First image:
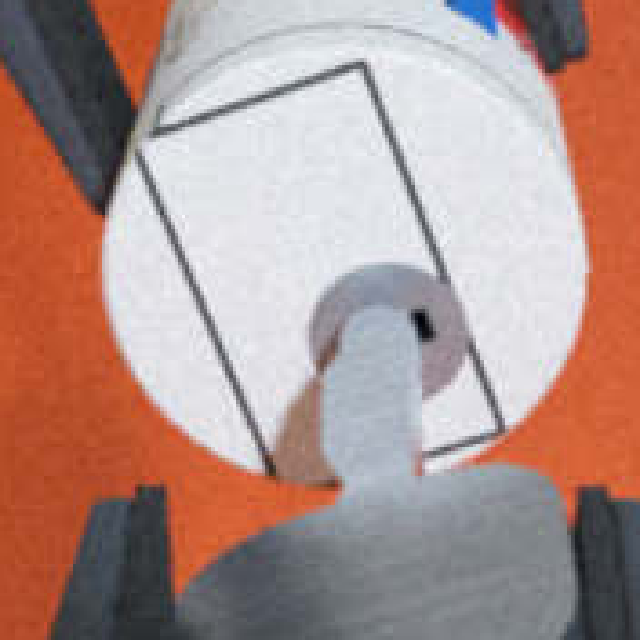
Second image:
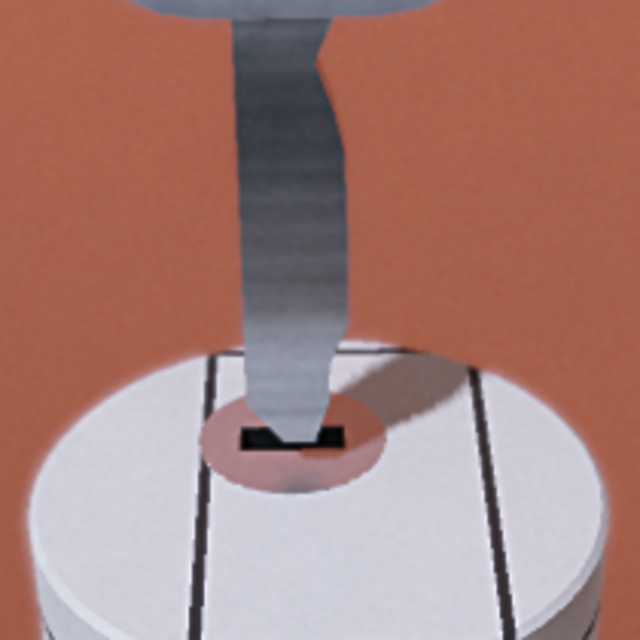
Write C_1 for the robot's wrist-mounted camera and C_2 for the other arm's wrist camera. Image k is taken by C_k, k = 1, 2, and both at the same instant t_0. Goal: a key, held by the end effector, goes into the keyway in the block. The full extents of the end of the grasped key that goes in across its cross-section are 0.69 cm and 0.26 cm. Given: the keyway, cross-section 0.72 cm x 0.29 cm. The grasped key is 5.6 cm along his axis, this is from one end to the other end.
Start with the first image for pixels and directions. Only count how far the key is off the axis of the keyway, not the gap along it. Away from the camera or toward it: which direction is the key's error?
Toward the camera.
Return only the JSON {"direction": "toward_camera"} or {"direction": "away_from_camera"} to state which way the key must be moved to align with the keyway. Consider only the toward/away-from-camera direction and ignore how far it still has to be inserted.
{"direction": "away_from_camera"}
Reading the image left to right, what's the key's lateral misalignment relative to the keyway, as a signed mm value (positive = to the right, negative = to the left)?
-1 mm
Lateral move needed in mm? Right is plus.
1 mm
